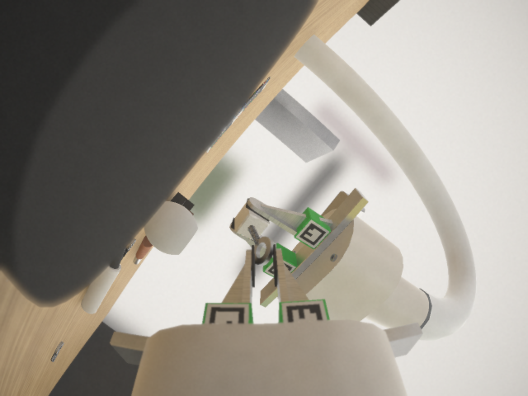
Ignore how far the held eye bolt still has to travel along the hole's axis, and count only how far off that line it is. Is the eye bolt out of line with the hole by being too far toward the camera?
Yes
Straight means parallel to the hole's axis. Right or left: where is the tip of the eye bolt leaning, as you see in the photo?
left
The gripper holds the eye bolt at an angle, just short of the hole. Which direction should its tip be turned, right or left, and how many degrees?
Right, 12 degrees
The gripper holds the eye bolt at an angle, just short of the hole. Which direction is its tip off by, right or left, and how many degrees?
Left, 12 degrees
